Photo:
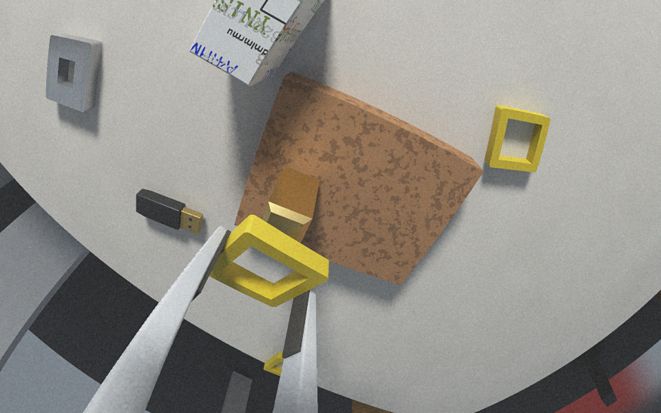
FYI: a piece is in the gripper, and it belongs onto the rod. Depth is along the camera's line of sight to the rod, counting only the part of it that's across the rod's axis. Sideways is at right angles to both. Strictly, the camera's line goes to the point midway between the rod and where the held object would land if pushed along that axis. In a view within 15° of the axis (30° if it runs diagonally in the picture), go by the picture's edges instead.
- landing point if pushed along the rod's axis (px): (272, 237)
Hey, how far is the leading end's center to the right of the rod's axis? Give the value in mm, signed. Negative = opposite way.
-2.2
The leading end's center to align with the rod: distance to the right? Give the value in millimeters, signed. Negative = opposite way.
2.2
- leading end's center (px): (265, 258)
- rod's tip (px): (282, 231)
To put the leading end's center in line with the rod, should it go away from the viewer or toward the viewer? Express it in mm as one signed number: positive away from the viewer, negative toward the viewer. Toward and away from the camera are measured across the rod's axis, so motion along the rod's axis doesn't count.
-3.9
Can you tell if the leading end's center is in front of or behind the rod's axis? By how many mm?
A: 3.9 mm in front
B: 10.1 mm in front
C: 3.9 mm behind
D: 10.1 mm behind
C
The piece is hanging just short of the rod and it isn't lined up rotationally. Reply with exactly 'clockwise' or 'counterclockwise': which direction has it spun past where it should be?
clockwise
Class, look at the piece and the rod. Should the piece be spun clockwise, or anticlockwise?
anticlockwise
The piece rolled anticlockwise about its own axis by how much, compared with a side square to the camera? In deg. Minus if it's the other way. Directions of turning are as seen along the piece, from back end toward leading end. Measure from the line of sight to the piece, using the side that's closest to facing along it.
-27
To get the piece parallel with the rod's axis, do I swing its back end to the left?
yes
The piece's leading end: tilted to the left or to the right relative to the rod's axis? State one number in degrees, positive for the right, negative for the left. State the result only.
-5
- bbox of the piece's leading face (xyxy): [206, 212, 331, 292]
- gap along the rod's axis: 11.1 mm
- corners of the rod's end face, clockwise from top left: (271, 211), (303, 224), (292, 249), (261, 237)
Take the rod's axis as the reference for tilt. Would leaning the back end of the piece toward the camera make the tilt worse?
No
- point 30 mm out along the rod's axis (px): (261, 298)
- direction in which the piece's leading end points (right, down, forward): [0.04, -0.69, 0.72]
